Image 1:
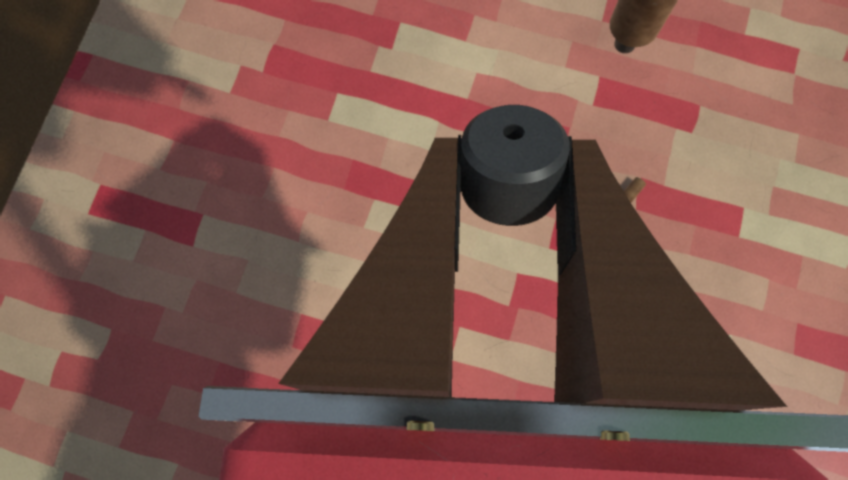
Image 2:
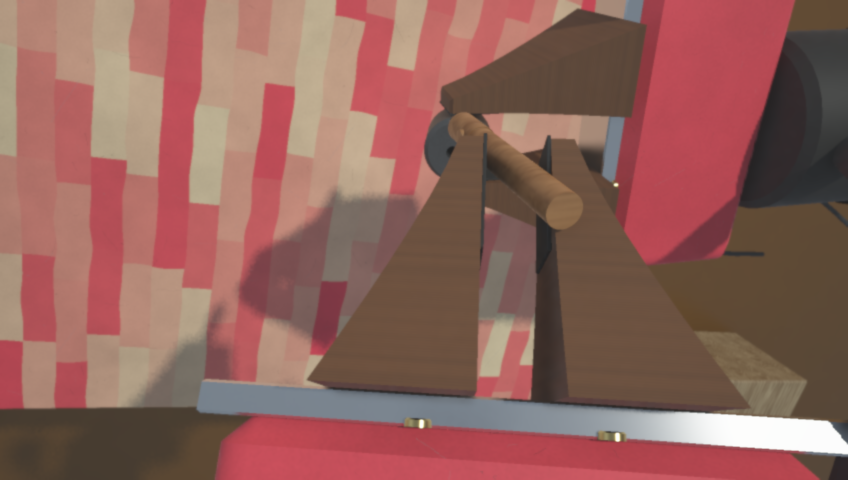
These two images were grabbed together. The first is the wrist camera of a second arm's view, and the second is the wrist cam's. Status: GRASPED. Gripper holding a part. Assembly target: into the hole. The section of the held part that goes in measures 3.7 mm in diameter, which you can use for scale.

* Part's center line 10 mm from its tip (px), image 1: (642, 8)
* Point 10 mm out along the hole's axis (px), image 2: (451, 163)
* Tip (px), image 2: (455, 121)
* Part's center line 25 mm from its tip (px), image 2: (488, 148)
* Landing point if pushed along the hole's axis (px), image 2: (457, 101)
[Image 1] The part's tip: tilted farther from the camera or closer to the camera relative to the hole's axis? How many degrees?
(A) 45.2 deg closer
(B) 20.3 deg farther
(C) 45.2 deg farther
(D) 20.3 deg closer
B
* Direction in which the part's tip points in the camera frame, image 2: [-0.27, -0.44, 0.85]
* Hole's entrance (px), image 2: (452, 152)
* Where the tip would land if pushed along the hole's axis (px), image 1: (597, 137)
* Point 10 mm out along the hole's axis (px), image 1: (518, 95)
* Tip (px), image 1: (624, 44)
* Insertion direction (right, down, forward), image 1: [0.04, 0.56, 0.83]
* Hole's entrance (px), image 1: (513, 131)
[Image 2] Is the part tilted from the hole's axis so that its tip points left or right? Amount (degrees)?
20.6 deg left
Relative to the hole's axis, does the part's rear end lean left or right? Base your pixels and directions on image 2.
Right
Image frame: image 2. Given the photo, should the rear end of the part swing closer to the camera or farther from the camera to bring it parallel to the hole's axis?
Farther
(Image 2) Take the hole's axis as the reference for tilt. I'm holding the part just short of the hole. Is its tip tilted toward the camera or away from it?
Away from the camera.
